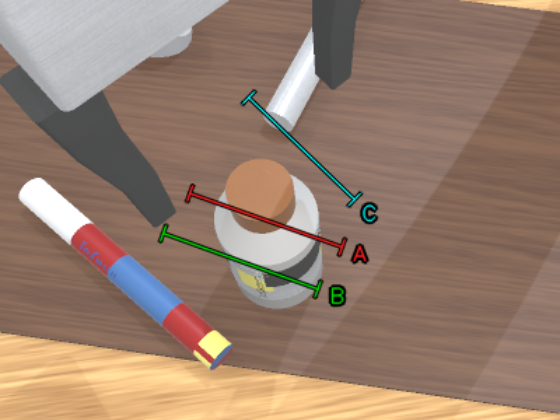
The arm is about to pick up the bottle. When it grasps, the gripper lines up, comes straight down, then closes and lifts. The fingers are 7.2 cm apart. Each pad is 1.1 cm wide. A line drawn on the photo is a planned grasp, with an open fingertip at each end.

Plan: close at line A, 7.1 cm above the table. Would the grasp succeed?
Yes
